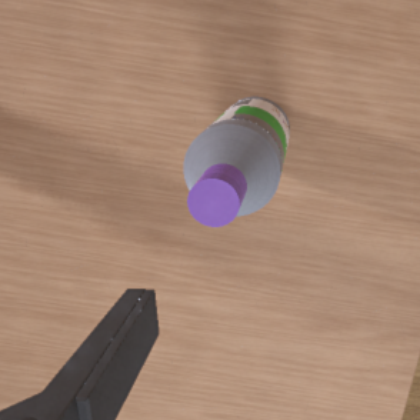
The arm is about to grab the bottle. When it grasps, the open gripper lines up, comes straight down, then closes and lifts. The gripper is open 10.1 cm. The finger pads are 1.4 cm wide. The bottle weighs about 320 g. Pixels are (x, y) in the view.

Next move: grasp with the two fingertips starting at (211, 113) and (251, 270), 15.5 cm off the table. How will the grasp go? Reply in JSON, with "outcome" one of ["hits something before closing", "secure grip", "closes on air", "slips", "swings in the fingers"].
{"outcome": "secure grip"}
